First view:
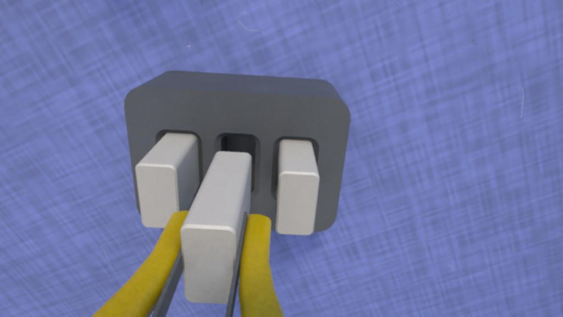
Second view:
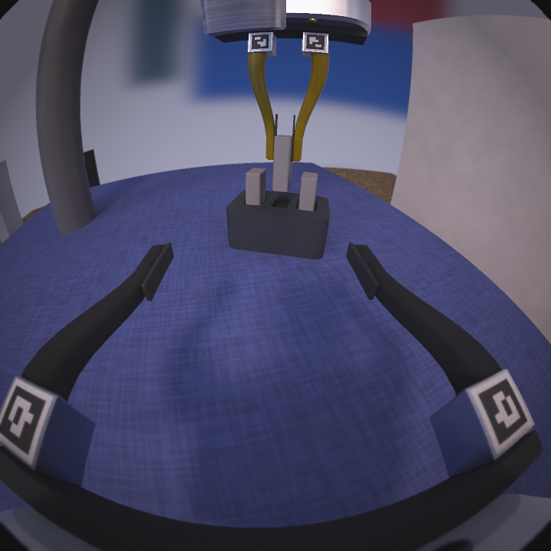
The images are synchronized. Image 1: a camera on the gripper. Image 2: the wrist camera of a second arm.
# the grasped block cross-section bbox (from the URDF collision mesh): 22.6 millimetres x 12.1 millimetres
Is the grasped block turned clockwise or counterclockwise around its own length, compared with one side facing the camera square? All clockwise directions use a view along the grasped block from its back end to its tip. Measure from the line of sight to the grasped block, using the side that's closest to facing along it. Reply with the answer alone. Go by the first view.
counterclockwise
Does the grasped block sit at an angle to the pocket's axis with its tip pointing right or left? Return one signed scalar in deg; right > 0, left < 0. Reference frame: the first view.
0
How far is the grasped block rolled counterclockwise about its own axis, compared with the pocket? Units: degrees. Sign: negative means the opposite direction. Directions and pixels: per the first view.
0
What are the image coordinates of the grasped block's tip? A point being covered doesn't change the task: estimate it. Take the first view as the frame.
x=233, y=181
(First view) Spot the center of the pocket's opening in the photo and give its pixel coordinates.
x=237, y=167
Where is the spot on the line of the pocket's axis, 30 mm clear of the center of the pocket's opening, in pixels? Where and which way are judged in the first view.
x=225, y=211
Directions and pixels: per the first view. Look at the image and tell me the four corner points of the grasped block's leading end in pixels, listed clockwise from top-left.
x=216, y=151, x=250, y=153, x=248, y=209, x=217, y=207
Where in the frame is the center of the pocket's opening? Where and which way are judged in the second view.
x=281, y=201
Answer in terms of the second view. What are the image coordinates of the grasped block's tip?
x=281, y=188
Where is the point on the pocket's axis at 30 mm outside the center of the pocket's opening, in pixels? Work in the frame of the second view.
x=283, y=166
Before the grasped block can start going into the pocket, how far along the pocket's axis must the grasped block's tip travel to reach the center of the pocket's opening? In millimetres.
11.7 mm
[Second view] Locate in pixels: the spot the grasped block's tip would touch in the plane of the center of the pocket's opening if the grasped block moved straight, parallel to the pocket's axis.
x=281, y=201
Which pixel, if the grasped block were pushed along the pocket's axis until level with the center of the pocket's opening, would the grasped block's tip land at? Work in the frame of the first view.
x=237, y=167
